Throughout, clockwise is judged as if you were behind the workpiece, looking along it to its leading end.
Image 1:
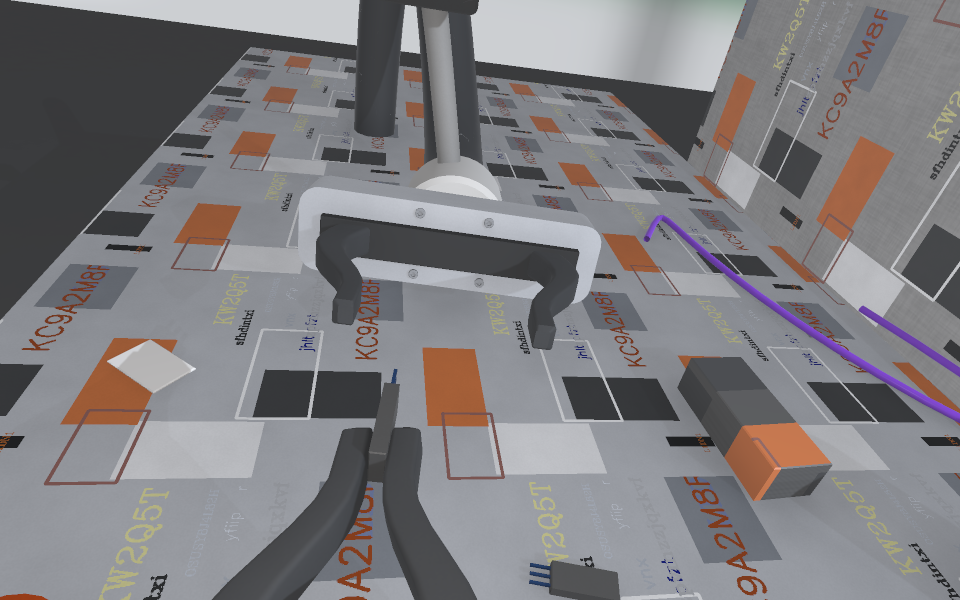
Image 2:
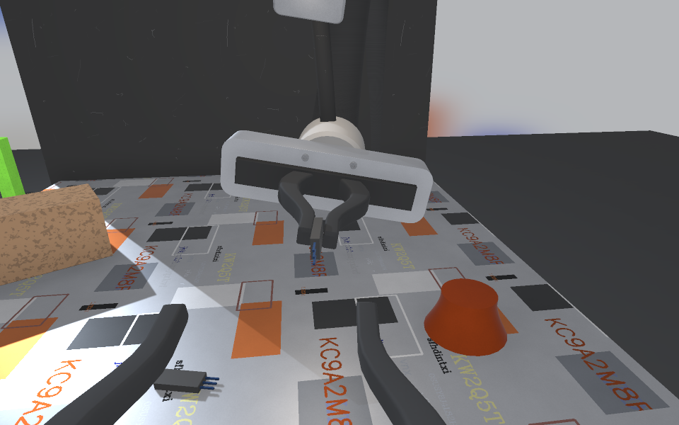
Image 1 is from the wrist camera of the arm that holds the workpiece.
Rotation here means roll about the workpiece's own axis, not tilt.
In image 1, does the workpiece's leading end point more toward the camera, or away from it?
Away
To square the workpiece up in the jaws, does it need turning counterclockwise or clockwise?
Counterclockwise
